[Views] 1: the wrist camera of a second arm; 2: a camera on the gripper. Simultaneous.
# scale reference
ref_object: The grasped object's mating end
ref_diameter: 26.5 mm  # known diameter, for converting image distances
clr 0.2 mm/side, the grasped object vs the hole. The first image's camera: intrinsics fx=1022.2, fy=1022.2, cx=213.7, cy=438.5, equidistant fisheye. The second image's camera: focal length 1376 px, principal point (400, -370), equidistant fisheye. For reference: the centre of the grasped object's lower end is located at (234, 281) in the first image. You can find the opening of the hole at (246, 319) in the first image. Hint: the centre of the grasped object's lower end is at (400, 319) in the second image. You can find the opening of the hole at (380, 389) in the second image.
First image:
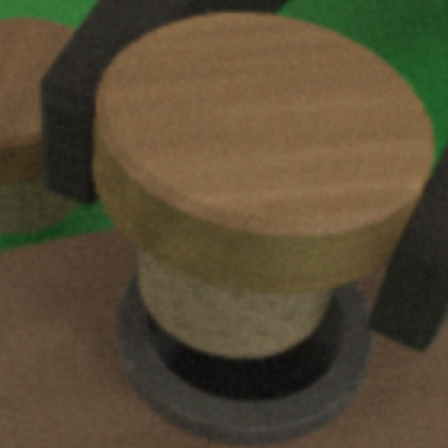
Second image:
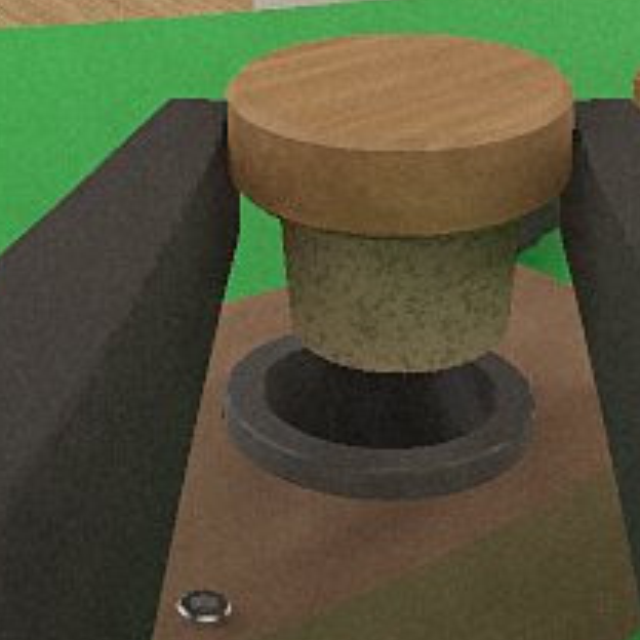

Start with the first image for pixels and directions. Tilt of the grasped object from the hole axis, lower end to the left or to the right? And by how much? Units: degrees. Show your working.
Lower end at (234, 281)
20 mm back along its center line: (256, 168)
If it were straight, that would be at (245, 169)
The difference has a component of 11.1 px to the right
At about 8.81 px/mm, that's 11.1 / 8.81 = 1.3 mm
Its upper end leans asin(1.3 / 20) = 4° that way, so its lower end points to the left
Answer: 4° left
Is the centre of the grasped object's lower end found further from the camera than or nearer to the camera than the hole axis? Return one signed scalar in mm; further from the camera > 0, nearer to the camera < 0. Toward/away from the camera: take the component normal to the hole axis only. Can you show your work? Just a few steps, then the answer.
The first image: lower end at (234, 281), hole at (246, 319)
The second image: lower end at (400, 319), hole at (380, 389)
Let g be the gap along the axis, d the offset away from the first image's camera, and s the offset to the right in the first image
s ≈ -2.2 mm
In the first image it looks 4.7 mm out along the axis: 0.62 g + 0.79 d + 0.01 s = 4.7
In the second image it looks 8.3 mm out along the axis: 0.87 g - 0.46 d - 0.17 s = 8.3
Solving: g = 8.7 mm, d = -0.8 mm
Answer: -0.8
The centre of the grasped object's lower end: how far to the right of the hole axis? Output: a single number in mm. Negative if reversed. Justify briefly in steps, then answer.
Lower end at (234, 281), hole at (246, 319)
Gap along the axis ≈ 8.7 mm
Pushed straight in, it lands at (229, 322)
Its miss has a component of 16.3 px to the left
Scale that way ≈ 7.38 px/mm
Offset = 16.3 / 7.38 = 2.2 mm
Answer: -2.2
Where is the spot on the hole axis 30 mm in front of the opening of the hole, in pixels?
(266, 158)
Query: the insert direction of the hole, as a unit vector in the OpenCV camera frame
[-0.05, 0.52, 0.85]
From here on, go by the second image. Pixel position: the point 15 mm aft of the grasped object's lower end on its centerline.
(400, 202)
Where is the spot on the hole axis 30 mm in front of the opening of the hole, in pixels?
(393, 151)
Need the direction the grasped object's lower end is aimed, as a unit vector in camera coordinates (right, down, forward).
[0.00, 1.00, 0.00]
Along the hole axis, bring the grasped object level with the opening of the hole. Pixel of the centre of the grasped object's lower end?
(396, 384)
